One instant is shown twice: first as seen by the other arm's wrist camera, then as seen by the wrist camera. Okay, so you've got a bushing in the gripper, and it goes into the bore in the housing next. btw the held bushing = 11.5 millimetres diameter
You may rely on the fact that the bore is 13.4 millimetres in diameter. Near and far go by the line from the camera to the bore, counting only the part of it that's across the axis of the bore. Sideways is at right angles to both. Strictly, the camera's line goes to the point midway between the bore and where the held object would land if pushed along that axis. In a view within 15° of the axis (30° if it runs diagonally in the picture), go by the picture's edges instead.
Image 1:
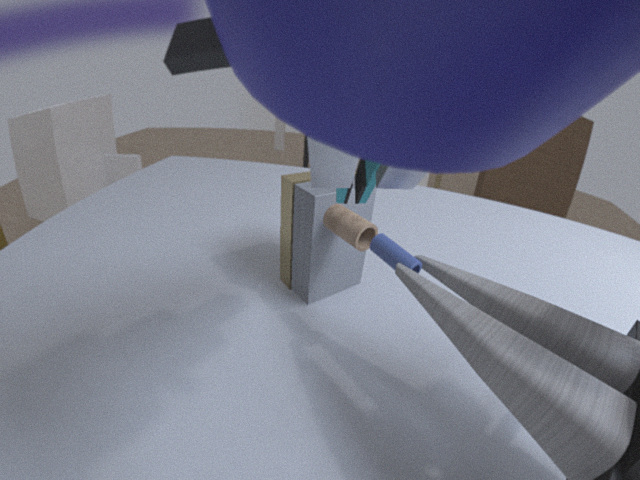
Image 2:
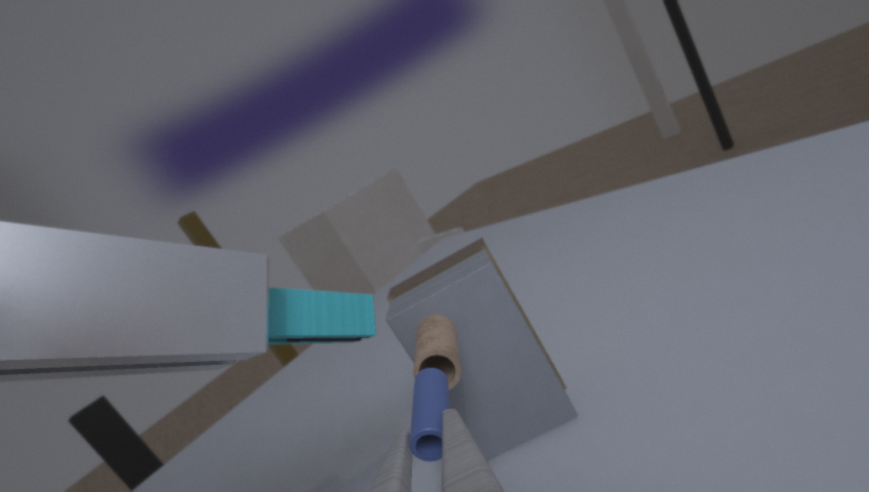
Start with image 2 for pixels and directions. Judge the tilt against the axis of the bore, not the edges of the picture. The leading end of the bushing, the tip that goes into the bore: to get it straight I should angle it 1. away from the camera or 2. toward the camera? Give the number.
1
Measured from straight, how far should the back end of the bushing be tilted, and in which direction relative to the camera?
4°, toward the camera
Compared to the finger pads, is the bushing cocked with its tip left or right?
right
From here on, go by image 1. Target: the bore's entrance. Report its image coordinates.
(367, 238)
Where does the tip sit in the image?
(377, 242)
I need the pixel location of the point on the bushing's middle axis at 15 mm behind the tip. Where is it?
(396, 257)
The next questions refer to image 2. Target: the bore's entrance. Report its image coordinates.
(437, 371)
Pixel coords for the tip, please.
(431, 382)
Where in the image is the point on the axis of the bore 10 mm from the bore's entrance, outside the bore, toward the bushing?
(437, 387)
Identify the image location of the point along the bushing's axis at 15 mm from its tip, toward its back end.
(430, 413)
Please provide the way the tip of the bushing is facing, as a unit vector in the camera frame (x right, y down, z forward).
[0.00, -0.31, 0.95]
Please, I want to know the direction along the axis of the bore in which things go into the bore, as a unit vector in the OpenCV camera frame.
[0.00, -0.24, 0.97]
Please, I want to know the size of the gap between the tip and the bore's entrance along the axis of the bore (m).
0.0093
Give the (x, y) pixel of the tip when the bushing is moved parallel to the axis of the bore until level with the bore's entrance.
(431, 368)
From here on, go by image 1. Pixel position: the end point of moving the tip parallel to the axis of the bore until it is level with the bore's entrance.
(366, 234)
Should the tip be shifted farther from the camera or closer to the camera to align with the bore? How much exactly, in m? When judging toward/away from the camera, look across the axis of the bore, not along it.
0.0022 m farther
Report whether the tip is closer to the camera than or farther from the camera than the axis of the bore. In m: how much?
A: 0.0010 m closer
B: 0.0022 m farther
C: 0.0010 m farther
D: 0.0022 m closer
D
